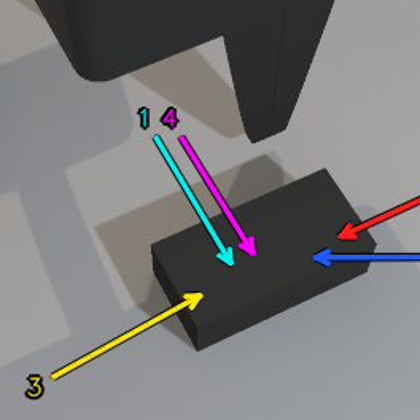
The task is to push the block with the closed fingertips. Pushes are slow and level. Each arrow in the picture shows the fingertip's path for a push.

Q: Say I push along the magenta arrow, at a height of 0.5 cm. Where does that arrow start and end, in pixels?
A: From (181, 138) to (252, 252)

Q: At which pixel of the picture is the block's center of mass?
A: (262, 258)

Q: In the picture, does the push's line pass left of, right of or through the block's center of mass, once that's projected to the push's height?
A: Through it

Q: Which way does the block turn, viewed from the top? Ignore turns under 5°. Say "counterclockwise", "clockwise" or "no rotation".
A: no rotation
